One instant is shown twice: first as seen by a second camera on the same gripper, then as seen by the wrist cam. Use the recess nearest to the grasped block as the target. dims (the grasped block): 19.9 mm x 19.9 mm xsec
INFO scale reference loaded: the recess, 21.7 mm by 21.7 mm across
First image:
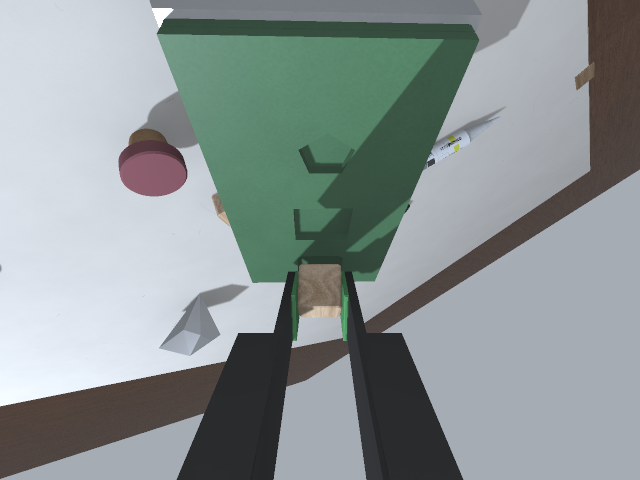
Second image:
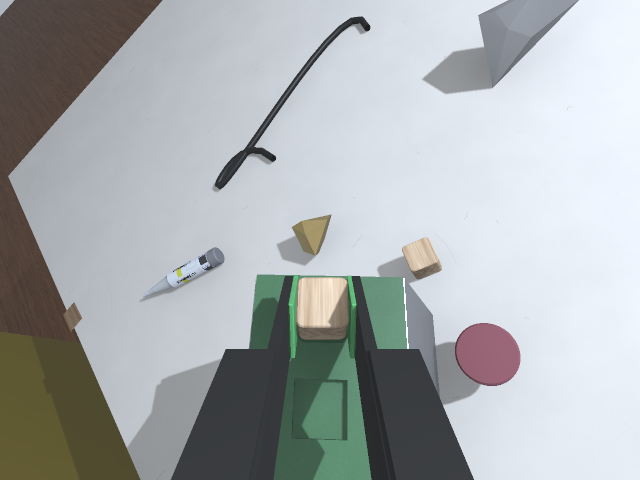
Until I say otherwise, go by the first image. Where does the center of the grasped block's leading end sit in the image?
[319, 270]
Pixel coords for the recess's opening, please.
[319, 266]
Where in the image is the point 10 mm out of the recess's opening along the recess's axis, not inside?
[320, 285]
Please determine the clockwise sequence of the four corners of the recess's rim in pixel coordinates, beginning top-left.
[297, 256], [343, 256], [339, 275], [298, 276]
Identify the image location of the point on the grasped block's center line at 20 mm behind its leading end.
[319, 311]
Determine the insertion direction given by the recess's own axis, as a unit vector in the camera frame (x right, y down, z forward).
[-0.02, -0.85, 0.52]
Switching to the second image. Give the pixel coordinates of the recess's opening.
[322, 317]
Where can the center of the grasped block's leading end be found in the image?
[322, 316]
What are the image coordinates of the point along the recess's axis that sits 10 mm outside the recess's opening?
[322, 312]
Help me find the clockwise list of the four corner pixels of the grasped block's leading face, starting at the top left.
[301, 295], [343, 295], [344, 338], [300, 338]
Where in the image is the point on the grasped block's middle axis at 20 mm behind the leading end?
[322, 301]
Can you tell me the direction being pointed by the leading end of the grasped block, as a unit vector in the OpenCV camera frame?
[0.00, 0.47, 0.88]
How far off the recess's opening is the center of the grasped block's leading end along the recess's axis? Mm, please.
2.4 mm
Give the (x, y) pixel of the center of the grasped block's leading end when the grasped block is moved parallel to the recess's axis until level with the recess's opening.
[322, 317]
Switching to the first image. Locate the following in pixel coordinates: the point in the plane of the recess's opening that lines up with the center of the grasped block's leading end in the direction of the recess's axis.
[319, 266]
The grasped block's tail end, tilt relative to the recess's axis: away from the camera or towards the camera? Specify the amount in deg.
away, 5°
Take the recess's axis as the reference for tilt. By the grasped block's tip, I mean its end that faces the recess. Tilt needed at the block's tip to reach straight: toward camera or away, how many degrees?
Away, 5°
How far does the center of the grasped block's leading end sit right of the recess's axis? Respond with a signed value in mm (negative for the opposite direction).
0.1
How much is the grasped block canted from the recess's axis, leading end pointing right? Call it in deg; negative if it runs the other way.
1
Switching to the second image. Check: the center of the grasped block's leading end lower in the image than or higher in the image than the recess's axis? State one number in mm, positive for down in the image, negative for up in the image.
0.1
